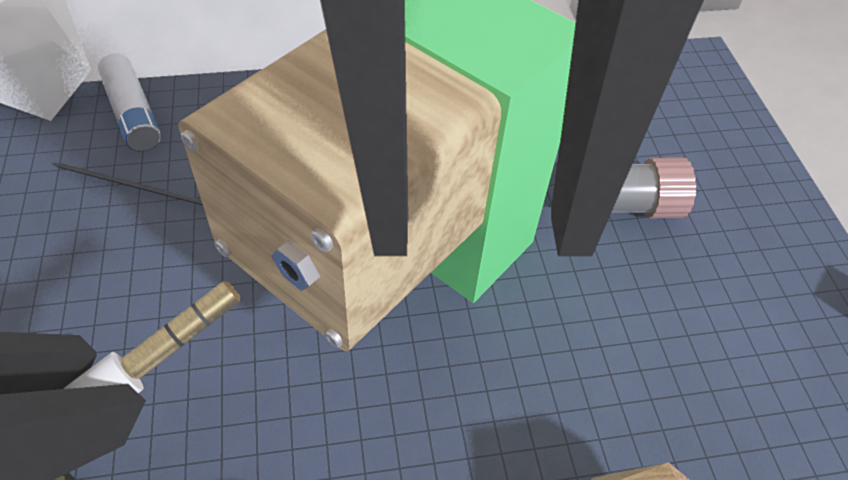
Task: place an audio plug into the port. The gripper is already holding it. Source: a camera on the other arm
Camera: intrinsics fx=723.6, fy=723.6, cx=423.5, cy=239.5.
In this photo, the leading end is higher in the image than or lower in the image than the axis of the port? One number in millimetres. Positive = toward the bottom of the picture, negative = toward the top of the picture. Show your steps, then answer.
Leading end at (234, 289), port at (289, 270)
Gap along the axis ≈ 14.5 mm
Pushed straight in, it lands at (279, 252)
Its miss has a component of 20.3 px toward the top of the picture
Scale that way ≈ 4.03 px/mm
Offset = 20.3 / 4.03 = 5.0 mm
Answer: -5.0
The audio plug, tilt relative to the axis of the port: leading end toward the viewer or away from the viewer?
Toward
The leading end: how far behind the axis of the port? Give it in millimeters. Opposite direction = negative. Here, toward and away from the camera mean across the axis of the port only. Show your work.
Leading end at (234, 289), port at (289, 270)
Gap along the axis ≈ 14.5 mm
Pushed straight in, it lands at (279, 252)
Its miss has a component of 4.1 px toward the viewer
Scale that way ≈ 1.35 px/mm
Offset = 4.1 / 1.35 = 3.0 mm
Answer: -3.0
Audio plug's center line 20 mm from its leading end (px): (163, 343)
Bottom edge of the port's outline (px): (298, 280)
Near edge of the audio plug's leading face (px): (233, 289)
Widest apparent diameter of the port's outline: 26 px
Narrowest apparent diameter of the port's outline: 9 px
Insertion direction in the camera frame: [0.65, -0.59, 0.48]
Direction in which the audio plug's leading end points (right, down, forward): [0.77, -0.61, 0.20]
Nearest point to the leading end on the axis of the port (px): (245, 307)
